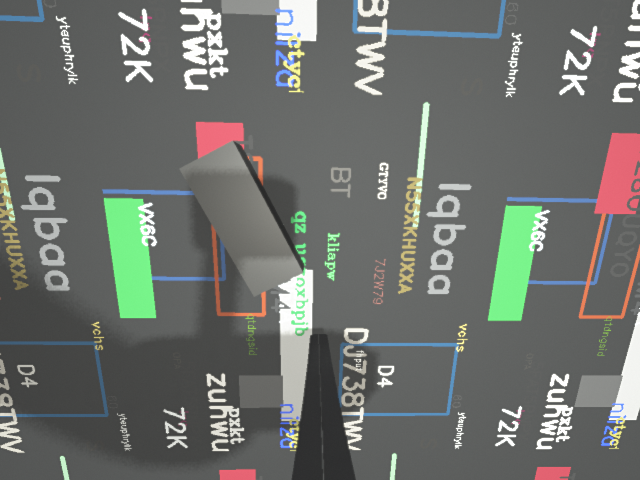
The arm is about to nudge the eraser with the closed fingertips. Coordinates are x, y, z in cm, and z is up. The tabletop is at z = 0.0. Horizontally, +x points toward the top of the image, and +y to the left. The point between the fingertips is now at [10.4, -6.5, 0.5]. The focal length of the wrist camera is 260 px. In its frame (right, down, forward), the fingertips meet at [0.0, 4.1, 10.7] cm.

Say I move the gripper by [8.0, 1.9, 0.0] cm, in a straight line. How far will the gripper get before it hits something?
About 2.7 cm

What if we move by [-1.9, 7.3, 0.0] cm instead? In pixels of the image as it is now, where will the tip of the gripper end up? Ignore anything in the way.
[146, 383]

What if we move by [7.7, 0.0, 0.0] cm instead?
[318, 143]
